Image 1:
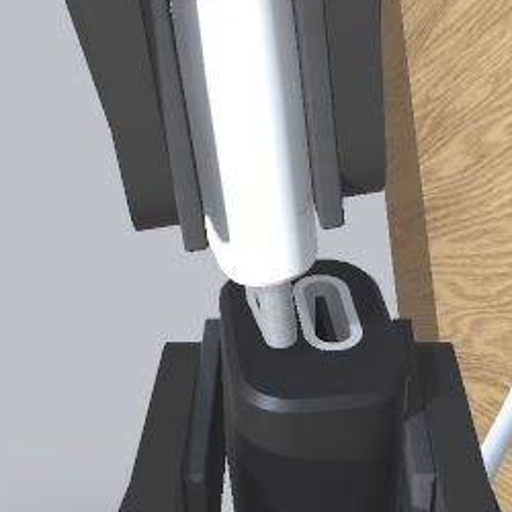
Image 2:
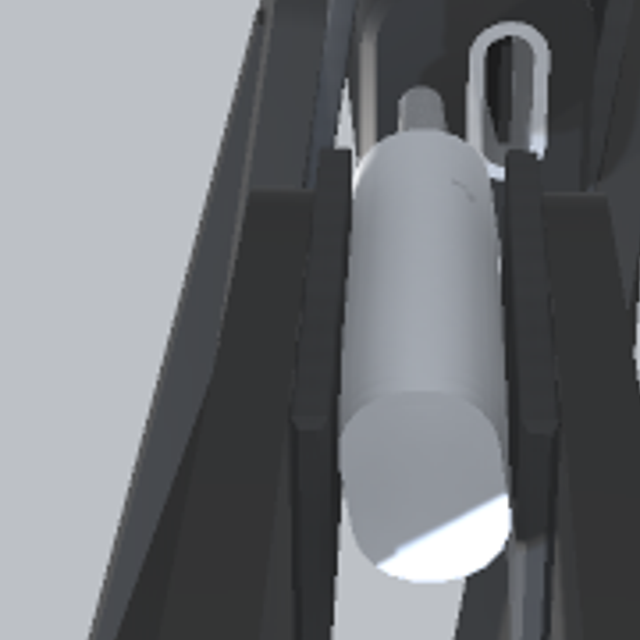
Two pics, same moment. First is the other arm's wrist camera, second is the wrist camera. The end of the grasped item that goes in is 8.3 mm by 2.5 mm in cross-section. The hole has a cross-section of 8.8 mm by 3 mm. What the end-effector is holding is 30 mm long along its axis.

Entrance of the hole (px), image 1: (326, 311)
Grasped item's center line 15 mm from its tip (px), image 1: (250, 156)
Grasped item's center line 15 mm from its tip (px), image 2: (426, 296)
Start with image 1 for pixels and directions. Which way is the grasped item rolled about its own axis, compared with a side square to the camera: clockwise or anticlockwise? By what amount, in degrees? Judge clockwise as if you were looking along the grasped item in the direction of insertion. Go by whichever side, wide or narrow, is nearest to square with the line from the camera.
11 degrees anticlockwise
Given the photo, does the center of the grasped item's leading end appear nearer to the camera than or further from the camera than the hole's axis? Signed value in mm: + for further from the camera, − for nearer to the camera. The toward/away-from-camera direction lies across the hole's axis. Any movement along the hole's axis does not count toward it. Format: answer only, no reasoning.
-2.8
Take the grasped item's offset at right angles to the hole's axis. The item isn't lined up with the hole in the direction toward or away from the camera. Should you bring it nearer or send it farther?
Farther
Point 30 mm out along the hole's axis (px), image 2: (597, 422)
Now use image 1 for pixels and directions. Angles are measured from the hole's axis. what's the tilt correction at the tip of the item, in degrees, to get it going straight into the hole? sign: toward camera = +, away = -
+2°
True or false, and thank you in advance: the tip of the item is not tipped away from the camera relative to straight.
False
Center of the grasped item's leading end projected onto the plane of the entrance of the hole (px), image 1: (271, 331)
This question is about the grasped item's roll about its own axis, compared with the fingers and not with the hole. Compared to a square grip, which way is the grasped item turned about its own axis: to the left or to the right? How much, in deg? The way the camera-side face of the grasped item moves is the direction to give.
8 degrees right
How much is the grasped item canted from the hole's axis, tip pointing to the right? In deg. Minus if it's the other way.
6
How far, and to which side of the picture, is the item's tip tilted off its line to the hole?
6° to the right
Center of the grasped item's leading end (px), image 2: (427, 146)
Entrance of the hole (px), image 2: (507, 101)
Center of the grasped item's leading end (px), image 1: (271, 318)
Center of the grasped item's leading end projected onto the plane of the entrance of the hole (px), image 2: (425, 136)
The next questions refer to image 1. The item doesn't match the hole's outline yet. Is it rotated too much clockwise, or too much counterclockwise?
It's rotated too much counterclockwise.
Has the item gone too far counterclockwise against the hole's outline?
Yes
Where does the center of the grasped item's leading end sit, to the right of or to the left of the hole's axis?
Left
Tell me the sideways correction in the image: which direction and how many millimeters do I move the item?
Right, 4.5 mm
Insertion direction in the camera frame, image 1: [0.00, 0.87, 0.49]
